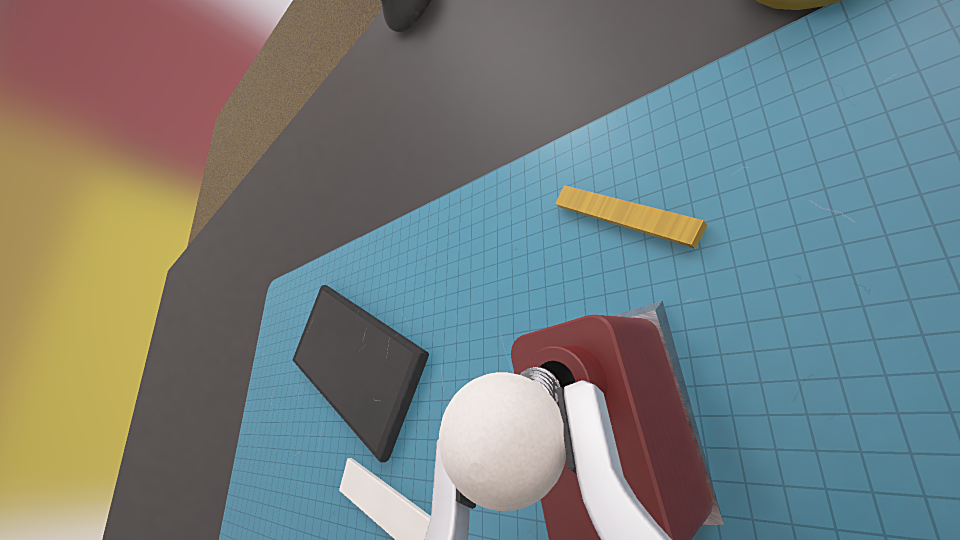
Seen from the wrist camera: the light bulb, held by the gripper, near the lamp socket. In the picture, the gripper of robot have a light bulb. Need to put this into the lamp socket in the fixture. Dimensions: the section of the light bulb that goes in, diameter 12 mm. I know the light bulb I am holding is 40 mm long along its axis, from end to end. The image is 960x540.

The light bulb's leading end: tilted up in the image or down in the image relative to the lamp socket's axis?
up
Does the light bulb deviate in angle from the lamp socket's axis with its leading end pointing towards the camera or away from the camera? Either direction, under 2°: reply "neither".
away
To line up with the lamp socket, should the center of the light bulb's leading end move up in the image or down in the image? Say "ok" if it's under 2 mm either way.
ok
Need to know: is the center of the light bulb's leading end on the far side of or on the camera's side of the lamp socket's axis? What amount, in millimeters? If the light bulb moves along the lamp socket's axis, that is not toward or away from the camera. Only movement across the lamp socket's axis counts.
2.3 mm to the far side
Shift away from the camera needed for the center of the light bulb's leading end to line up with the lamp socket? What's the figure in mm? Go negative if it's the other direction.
-2.3
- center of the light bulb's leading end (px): (538, 388)
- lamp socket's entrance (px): (554, 385)
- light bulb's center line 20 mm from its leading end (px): (514, 422)
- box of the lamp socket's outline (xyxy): [534, 360, 575, 410]
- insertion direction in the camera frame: [0.65, 0.11, 0.75]
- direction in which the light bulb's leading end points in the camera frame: [0.39, -0.11, 0.91]
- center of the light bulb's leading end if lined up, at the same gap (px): (546, 386)
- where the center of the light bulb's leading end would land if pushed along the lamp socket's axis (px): (547, 386)
